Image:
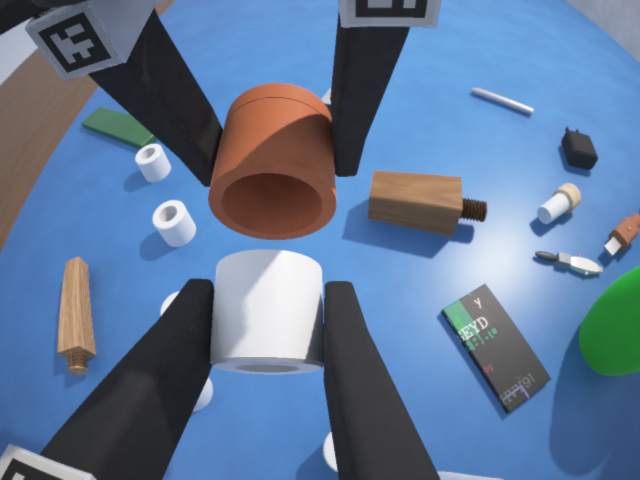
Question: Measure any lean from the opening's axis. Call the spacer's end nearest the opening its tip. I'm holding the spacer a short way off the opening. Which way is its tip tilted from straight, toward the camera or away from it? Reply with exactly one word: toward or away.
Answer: toward

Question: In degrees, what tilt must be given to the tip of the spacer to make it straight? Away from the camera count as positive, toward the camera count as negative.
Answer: +3°

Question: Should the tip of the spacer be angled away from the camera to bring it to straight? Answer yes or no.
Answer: yes

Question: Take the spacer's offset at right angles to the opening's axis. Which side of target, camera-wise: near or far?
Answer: Far.

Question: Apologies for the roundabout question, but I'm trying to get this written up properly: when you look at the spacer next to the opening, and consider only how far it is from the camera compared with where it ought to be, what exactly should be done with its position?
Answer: Move it closer to the camera

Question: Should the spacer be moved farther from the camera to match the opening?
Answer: No
